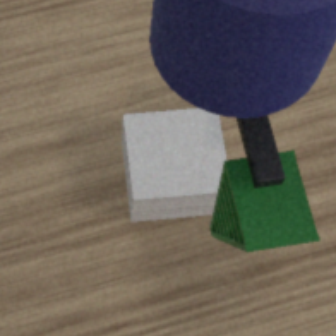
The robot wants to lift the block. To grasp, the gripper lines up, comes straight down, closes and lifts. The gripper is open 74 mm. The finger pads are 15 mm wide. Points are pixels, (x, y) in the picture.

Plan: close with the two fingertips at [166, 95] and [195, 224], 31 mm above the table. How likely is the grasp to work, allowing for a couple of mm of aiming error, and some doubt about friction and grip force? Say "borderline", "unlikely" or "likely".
borderline
